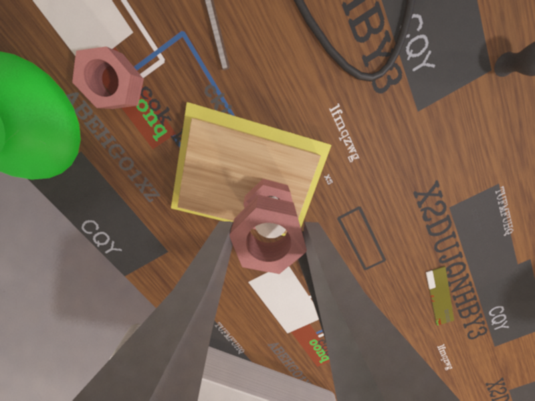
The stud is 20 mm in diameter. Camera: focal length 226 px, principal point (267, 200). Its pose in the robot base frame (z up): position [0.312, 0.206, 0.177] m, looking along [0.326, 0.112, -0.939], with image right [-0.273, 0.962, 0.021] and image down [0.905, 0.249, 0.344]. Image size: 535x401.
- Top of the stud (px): (271, 224)
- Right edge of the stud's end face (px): (286, 222)
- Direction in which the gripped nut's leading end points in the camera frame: [0.01, -0.37, 0.93]
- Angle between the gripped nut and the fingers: 0°
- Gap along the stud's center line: 11.7 mm
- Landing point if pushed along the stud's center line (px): (268, 216)
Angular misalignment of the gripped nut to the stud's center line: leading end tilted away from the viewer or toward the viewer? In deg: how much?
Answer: Toward, 1°
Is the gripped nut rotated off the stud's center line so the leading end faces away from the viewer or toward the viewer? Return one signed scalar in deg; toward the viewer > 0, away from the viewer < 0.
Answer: 1
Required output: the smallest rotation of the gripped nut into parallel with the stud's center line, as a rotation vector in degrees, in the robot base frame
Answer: [-1, -2, 0]
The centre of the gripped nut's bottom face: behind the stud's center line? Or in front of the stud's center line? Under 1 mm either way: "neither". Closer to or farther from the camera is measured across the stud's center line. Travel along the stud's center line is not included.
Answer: In front
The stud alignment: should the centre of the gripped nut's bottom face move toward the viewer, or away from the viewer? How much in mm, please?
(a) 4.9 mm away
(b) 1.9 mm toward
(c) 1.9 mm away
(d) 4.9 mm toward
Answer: a
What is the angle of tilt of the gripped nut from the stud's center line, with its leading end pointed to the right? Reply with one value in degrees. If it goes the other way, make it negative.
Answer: 2
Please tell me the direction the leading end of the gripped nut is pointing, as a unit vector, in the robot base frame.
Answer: [-0.04, 0.02, -1.00]
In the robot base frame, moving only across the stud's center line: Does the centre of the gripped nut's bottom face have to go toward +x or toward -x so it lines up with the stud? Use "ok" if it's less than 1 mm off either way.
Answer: +x
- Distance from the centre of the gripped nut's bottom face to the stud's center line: 5.1 mm
